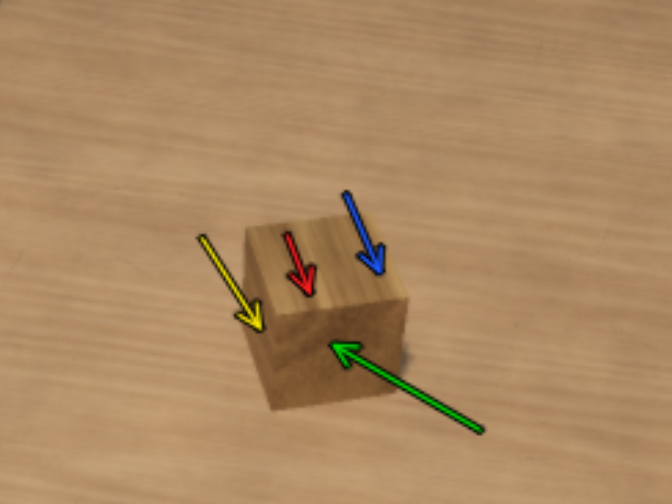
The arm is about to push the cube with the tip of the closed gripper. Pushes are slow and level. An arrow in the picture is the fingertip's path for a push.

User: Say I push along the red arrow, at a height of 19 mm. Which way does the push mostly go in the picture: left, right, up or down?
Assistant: down

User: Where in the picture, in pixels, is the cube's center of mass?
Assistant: (321, 311)

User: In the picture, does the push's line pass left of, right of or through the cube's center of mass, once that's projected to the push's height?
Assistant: Through it

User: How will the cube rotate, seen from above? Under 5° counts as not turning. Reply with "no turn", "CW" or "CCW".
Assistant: no turn
